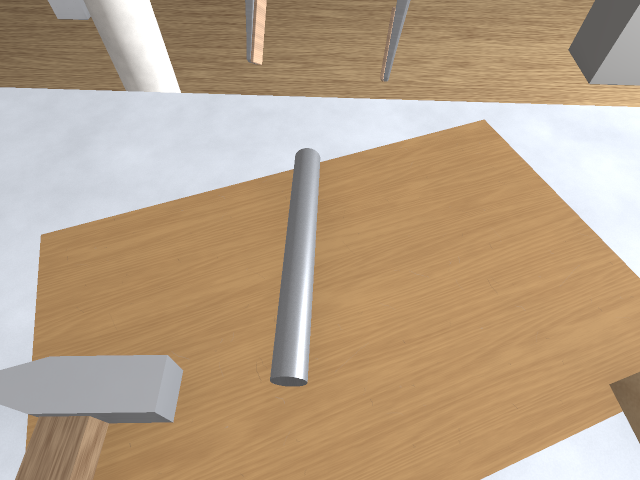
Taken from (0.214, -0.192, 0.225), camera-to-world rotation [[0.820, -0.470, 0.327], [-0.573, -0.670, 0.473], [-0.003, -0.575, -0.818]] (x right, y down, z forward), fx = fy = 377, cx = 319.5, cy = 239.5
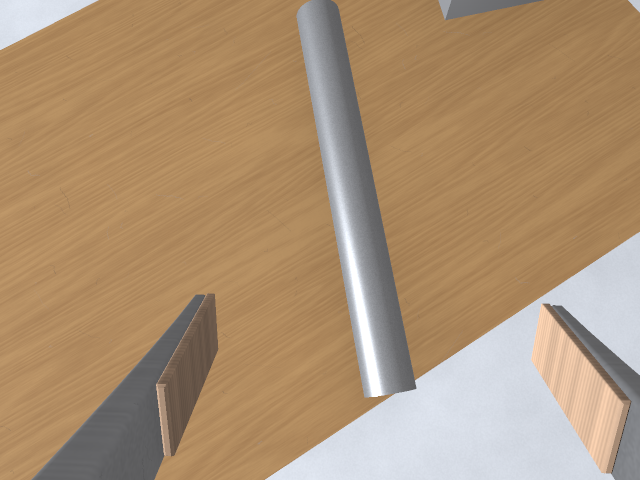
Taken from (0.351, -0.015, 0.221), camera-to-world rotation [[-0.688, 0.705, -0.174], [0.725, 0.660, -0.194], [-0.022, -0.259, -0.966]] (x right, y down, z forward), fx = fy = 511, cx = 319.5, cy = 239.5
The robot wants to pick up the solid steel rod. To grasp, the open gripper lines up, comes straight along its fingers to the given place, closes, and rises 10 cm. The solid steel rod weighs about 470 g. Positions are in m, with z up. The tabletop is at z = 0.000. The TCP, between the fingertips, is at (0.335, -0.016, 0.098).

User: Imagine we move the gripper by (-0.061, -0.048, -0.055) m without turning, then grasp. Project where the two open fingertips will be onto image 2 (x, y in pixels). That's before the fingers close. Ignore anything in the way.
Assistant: (276, 133) and (475, 137)

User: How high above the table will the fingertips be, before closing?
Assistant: 0.042 m

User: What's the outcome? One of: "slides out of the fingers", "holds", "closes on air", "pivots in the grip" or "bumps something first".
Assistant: closes on air
